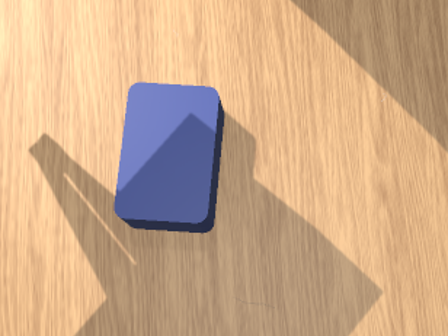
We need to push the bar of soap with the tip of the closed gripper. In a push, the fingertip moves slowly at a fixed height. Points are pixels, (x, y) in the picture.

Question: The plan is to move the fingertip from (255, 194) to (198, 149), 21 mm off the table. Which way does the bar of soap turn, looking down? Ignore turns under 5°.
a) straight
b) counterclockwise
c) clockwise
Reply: b
